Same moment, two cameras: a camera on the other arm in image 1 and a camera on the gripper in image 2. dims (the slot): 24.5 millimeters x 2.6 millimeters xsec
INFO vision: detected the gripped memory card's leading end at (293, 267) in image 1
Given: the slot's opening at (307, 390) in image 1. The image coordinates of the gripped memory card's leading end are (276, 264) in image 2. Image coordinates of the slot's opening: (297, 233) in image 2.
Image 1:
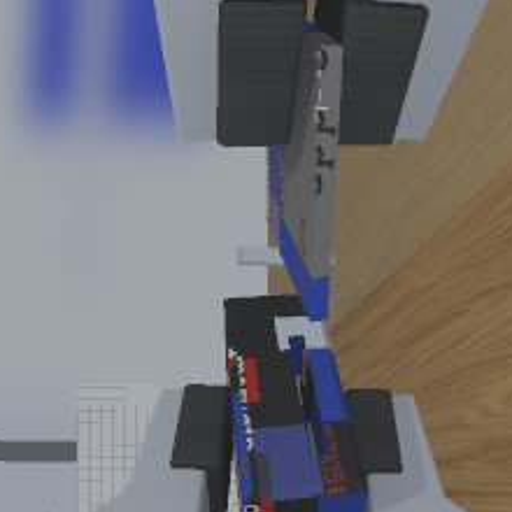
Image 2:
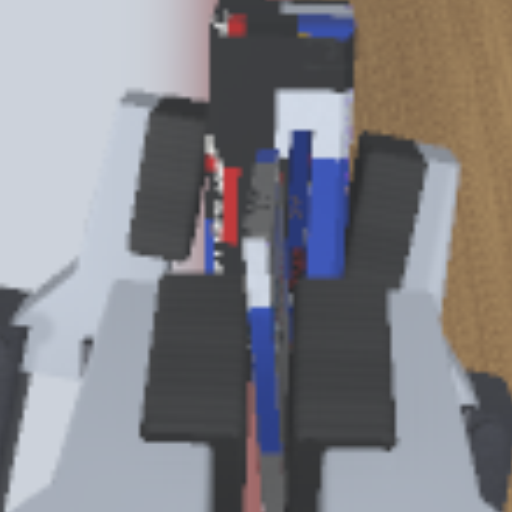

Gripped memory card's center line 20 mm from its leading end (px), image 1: (297, 121)
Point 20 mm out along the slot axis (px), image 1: (315, 278)
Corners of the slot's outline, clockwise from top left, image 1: (287, 336), (303, 335), (330, 454), (311, 455)
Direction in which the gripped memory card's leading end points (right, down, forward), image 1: [-0.03, 0.73, 0.68]
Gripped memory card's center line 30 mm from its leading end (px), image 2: (266, 373)
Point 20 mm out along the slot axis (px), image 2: (297, 294)
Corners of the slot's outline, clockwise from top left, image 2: (290, 130), (313, 131), (303, 331), (281, 331)
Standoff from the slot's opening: 20 mm
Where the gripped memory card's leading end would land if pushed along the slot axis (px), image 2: (278, 207)
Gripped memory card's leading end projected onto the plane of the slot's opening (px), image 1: (288, 376)

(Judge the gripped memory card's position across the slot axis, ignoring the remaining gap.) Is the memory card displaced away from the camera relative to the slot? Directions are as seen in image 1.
Yes

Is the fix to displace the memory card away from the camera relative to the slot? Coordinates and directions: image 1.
No

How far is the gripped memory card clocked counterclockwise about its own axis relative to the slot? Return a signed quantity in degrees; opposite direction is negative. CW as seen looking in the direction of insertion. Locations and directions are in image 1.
+6

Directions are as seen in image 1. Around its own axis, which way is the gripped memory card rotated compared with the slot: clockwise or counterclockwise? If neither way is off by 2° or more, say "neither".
Counterclockwise

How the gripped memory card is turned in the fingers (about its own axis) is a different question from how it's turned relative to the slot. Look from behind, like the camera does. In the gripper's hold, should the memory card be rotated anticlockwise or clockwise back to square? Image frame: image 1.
It should be rotated clockwise by 6 degrees.

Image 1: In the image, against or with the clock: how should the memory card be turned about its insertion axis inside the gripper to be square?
with the clock

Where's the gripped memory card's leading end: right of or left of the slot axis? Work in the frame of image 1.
Left
